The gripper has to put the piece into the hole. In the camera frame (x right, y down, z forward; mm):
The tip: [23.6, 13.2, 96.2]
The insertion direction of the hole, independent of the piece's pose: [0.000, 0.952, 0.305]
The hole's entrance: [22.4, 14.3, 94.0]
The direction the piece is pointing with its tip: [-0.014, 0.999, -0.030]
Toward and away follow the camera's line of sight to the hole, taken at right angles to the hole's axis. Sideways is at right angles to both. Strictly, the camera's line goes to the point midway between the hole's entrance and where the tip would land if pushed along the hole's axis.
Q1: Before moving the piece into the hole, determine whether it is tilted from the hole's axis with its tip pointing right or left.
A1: right
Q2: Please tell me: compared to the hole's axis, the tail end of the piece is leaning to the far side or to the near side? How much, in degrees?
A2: 19° to the far side
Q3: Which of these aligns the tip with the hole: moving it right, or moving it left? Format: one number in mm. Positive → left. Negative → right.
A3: 0.6
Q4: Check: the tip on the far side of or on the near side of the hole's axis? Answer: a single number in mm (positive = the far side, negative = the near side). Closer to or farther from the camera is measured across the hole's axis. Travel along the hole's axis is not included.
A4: 2.6
